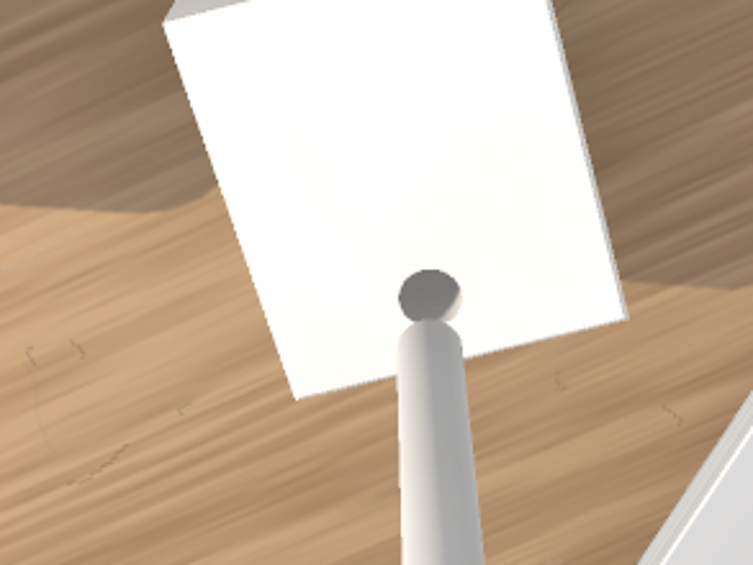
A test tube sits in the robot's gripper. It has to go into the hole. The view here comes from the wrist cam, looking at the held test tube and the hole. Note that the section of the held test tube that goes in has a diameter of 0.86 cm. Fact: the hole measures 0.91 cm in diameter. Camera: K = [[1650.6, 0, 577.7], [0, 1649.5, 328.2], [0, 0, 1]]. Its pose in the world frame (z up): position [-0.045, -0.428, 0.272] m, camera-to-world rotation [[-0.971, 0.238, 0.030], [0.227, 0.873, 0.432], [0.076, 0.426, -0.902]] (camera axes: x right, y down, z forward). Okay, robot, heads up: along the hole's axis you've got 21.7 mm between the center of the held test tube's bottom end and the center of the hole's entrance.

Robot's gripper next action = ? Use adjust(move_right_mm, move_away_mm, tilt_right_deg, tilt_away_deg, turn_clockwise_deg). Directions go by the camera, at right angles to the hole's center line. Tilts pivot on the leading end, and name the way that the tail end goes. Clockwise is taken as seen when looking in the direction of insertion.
adjust(0.1, 2.9, -2, -1, 0)

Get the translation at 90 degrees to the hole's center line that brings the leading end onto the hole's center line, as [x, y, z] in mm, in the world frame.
[0.7, 2.9, 0.0]

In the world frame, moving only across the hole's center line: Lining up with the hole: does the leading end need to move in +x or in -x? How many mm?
+x, 1 mm

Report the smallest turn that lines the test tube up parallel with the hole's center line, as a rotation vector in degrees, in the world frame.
[2, 2, 0]
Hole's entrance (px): [430, 298]
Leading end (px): [429, 345]
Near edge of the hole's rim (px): [430, 269]
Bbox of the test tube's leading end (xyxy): [399, 319, 458, 371]
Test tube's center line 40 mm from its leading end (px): [440, 512]
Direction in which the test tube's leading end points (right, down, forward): [-0.11, -0.45, 0.89]
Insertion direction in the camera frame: [-0.08, -0.43, 0.90]
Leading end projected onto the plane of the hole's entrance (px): [430, 279]
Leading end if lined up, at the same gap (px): [429, 365]
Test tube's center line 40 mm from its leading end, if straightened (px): [427, 504]
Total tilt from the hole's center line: 2.5 deg
